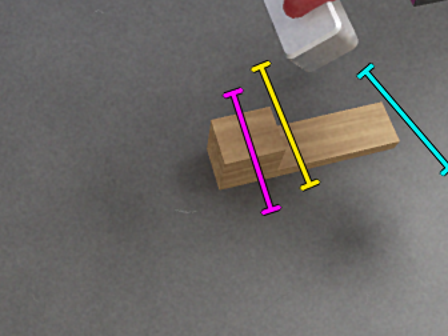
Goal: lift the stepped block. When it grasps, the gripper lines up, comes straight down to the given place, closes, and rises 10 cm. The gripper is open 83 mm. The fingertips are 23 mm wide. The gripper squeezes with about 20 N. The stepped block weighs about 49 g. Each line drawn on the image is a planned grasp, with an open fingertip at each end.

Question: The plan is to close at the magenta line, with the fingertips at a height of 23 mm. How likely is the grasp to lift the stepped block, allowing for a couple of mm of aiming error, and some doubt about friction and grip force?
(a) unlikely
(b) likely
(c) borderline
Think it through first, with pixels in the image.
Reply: Open fingertips: (233, 93) and (271, 209)
Way in: clear.
The fingers overlap it by 22 mm from their tips.
Width at the pads: 29 mm
Once gripped, the pads press on it head-on.
Weight: about 49 g
Center of mass: (276, 145), 18 mm horizontally from the middle of where it's gripped
The pads can hold that.
Answer: b
